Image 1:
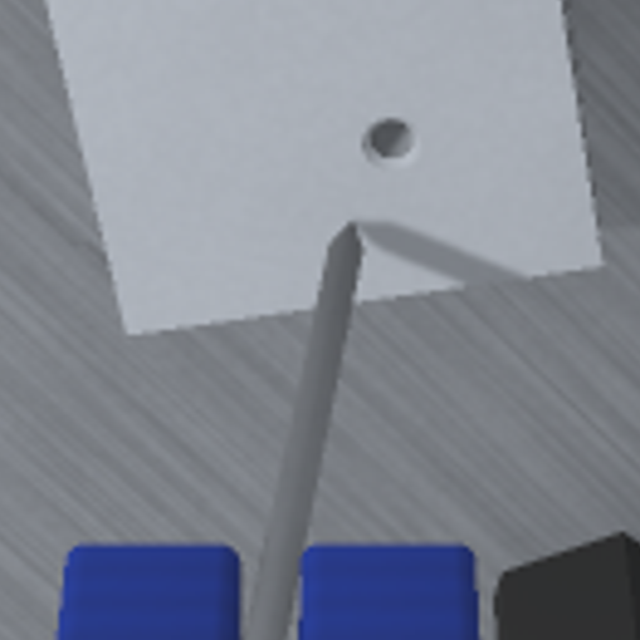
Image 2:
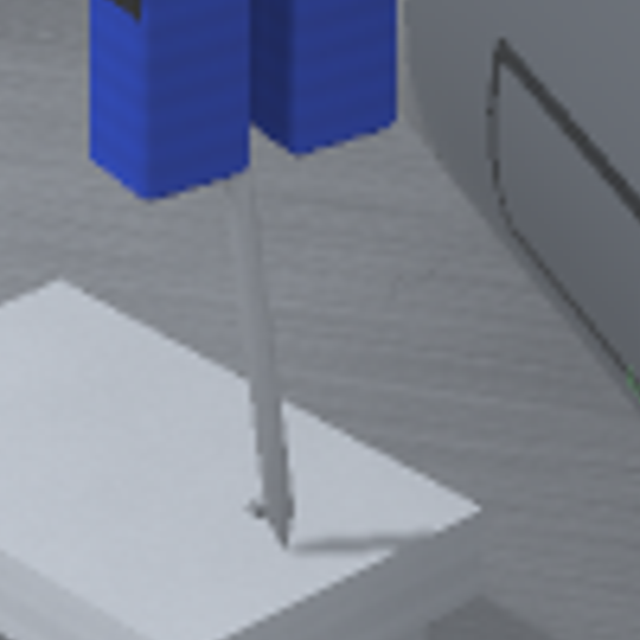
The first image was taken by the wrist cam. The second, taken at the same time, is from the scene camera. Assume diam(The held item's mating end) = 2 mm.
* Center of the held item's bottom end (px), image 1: [351, 223]
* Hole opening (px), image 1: [392, 144]
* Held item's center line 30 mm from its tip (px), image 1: [287, 531]
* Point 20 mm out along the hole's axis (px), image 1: [396, 346]
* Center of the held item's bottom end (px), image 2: [284, 547]
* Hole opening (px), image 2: [271, 507]
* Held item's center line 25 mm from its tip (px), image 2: [244, 231]
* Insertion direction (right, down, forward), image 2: [0.02, 0.88, 0.48]
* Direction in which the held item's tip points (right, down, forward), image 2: [0.13, 0.86, 0.50]
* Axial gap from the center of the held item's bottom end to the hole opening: 0.0002 m
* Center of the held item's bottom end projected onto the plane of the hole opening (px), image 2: [284, 549]
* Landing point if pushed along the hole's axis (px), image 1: [351, 221]

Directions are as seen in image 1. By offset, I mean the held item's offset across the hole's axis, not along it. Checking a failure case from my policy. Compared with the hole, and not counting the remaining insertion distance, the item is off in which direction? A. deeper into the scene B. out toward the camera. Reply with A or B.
A

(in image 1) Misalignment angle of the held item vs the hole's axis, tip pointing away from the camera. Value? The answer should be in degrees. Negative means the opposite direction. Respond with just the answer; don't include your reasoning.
2

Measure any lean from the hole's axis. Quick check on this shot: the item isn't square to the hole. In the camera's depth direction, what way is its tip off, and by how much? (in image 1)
Away from the camera, 2°

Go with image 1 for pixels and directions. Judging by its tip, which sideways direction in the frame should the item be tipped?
Left

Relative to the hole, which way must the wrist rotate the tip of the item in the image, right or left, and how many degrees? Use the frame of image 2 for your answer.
Left, 6 degrees

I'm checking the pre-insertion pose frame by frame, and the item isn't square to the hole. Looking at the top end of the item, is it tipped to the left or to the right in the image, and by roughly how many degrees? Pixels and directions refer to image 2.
To the left, about 6°

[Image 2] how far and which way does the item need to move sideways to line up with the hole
0.9 mm left
